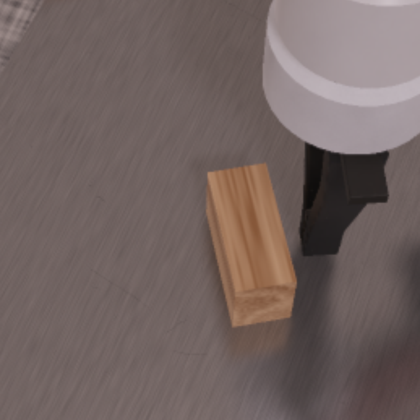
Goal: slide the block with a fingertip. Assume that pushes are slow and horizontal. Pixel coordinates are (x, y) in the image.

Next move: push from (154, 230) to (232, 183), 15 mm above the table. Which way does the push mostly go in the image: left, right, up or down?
right

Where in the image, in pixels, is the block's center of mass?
(249, 245)

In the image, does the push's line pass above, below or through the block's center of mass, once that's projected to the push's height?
Above it

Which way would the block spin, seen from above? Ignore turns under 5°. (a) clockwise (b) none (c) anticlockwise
a
